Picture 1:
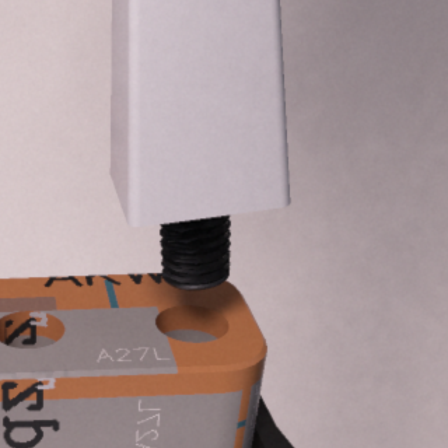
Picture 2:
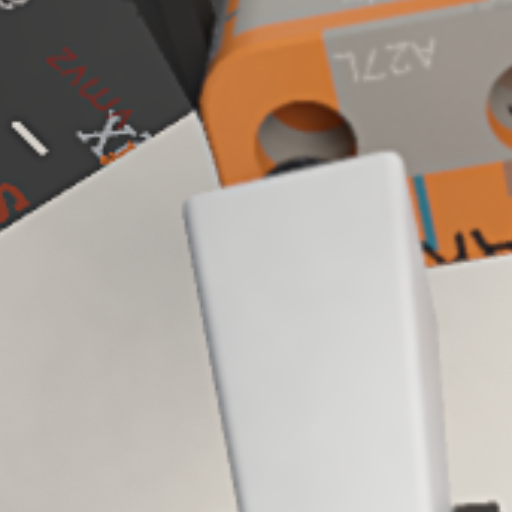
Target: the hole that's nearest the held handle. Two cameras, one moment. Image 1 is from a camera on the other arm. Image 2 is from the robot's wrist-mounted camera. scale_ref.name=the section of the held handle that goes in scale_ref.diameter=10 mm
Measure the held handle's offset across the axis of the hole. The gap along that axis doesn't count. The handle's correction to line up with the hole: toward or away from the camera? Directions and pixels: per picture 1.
Toward
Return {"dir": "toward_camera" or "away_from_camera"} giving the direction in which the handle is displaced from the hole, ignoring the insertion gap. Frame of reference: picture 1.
{"dir": "away_from_camera"}
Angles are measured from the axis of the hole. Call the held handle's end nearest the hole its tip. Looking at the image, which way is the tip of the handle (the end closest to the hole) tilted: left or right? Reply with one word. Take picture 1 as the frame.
right
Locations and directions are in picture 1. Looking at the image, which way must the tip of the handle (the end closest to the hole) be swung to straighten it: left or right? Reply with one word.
left
